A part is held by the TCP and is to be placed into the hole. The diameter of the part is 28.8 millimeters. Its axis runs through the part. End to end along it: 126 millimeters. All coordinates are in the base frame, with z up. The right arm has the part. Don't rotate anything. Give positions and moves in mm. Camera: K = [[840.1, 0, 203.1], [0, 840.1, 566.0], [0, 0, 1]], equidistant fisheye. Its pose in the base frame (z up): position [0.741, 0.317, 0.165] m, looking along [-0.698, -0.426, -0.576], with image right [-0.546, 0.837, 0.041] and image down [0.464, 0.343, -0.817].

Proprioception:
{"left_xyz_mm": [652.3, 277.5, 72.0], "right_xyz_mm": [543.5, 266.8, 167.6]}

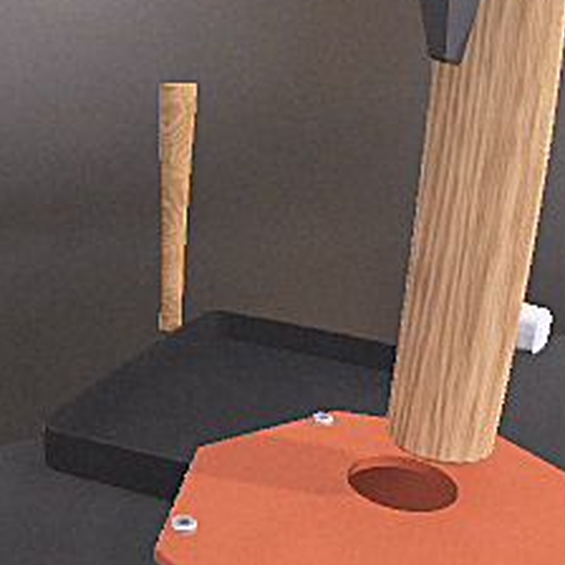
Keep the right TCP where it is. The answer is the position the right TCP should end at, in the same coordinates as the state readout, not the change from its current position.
[543.5, 266.8, 167.6]
